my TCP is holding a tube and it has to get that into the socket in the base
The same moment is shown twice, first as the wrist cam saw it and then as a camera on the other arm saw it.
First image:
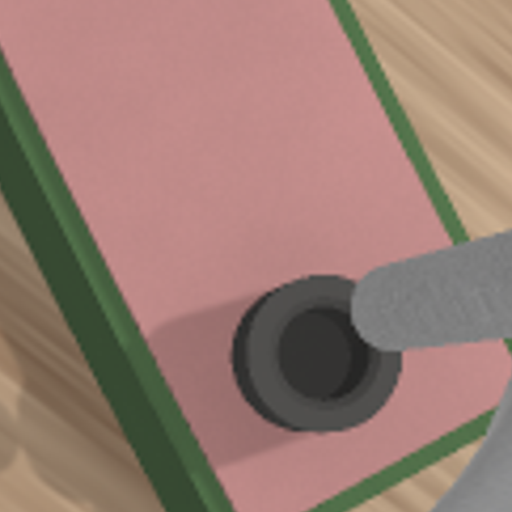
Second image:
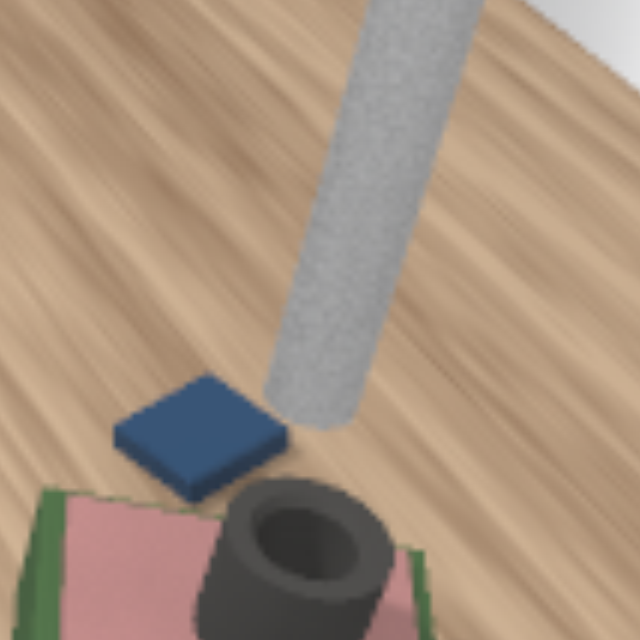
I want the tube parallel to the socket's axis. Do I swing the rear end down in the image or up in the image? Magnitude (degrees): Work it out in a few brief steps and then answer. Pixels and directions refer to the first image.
Tip at (392, 307)
30 mm back along its center line: (468, 293)
If it were straight, that would be at (454, 291)
The difference has a component of 1.1 px down in the image
At about 9.98 px/mm, that's 1.1 / 9.98 = 0.1 mm
Its rear end leans asin(0.1 / 30) = 0° that way
Final answer: 0 degrees
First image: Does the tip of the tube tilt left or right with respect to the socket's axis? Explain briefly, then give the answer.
Tip at (392, 307)
30 mm back along its center line: (468, 293)
If it were straight, that would be at (454, 291)
The difference has a component of 13.9 px right
At about 9.72 px/mm, that's 13.9 / 9.72 = 1.4 mm
Its rear end leans asin(1.4 / 30) = 3° that way, so its tip points left
Final answer: left
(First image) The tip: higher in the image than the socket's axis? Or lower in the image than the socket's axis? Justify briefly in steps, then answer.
Tip at (392, 307), socket at (325, 353)
Gap along the axis ≈ 20.6 mm
Pushed straight in, it lands at (358, 316)
Its miss has a component of 37.5 px up in the image
Scale that way ≈ 8.06 px/mm
Offset = 37.5 / 8.06 = 4.7 mm
Final answer: higher
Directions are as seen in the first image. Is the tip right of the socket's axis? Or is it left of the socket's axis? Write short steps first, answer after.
Tip at (392, 307), socket at (325, 353)
Gap along the axis ≈ 20.6 mm
Pushed straight in, it lands at (358, 316)
Its miss has a component of 32.5 px right
Scale that way ≈ 7.92 px/mm
Offset = 32.5 / 7.92 = 4.1 mm
Final answer: right
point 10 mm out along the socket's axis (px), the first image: (340, 350)
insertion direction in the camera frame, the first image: [-0.34, 0.16, 0.93]
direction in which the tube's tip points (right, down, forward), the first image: [-0.38, 0.15, 0.91]
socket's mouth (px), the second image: (310, 536)
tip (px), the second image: (310, 398)
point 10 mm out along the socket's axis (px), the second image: (335, 470)
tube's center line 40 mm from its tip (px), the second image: (410, 54)
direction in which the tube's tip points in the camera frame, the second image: [-0.18, 0.73, 0.66]
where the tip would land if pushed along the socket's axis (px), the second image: (260, 541)
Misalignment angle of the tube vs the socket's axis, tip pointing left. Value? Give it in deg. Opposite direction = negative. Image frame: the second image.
-3
